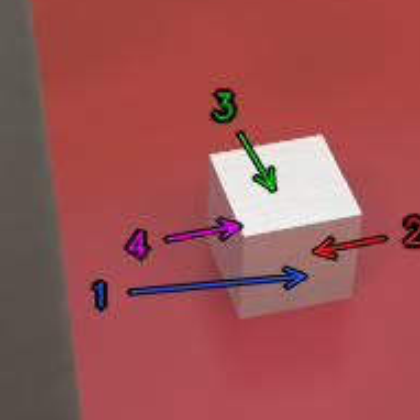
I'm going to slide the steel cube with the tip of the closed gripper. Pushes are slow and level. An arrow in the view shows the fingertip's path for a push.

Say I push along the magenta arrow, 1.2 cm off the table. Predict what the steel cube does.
It slides, and turns clockwise by about 35° (seen from above).
